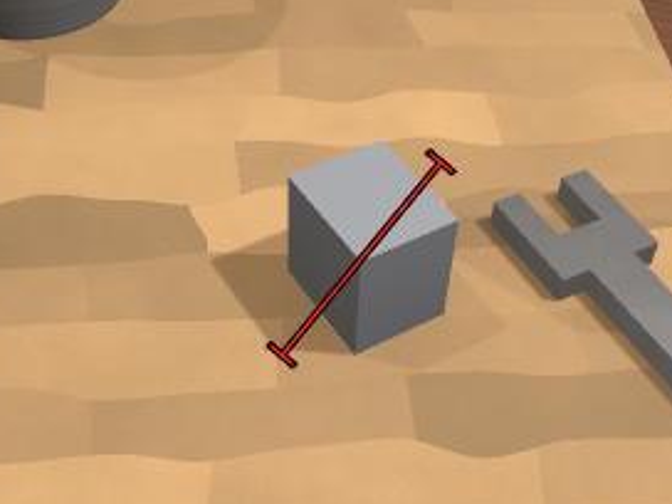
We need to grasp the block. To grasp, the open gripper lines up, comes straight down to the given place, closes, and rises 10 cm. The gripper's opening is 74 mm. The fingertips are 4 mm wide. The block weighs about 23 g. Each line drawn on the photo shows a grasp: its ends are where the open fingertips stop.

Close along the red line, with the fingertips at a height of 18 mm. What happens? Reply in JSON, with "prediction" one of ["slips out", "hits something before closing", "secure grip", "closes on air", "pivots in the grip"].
{"prediction": "secure grip"}
